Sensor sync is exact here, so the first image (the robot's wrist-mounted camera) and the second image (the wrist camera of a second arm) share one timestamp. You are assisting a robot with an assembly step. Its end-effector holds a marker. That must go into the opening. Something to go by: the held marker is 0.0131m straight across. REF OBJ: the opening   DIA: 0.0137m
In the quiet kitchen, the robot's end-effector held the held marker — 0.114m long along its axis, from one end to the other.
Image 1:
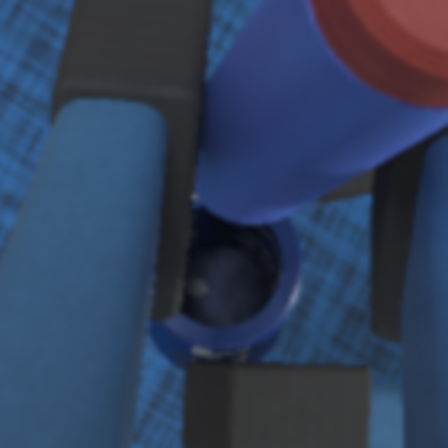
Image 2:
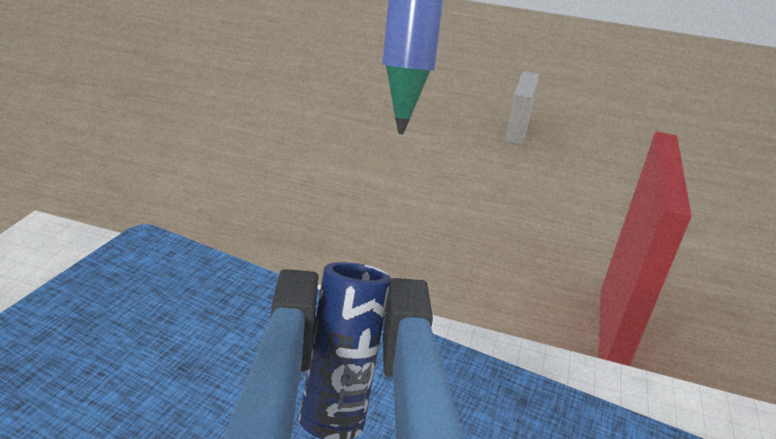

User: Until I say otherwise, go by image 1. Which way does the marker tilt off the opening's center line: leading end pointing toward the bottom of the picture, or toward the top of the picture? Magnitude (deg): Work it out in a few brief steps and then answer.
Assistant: Leading end at [235, 164]
50 mm back along its center line: [301, 101]
If it were straight, that would be at [250, 50]
The difference has a component of 49.4 px toward the bottom of the picture
At about 13.64 px/mm, that's 49.4 / 13.64 = 3.6 mm
Its tail end leans asin(3.6 / 50) = 4° that way, so its leading end points toward the top of the picture
So: 4° up

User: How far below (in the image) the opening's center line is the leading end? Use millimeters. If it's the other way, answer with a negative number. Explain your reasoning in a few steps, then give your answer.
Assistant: Leading end at [235, 164], opening at [220, 264]
Gap along the axis ≈ 37.7 mm
Pushed straight in, it lands at [228, 221]
Its miss has a component of 43.1 px toward the top of the picture
Scale that way ≈ 9.22 px/mm
Offset = 43.1 / 9.22 = 4.7 mm
So: -4.7

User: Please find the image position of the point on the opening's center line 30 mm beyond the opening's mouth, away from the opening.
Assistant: [225, 226]

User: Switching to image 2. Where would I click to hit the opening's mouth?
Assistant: [357, 272]

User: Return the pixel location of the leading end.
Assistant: [400, 133]

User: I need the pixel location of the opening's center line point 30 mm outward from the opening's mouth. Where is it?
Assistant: [377, 160]

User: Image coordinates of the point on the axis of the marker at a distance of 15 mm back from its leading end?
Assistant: [407, 73]

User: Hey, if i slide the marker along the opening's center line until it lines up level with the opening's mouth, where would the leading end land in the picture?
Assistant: [375, 275]

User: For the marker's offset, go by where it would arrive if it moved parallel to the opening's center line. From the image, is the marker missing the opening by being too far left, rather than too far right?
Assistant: No

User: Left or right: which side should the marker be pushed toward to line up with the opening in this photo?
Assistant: left

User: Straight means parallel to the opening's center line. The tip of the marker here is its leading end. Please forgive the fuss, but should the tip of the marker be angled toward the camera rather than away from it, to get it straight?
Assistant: Yes

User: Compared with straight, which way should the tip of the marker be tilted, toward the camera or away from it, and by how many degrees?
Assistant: Toward the camera, 5°
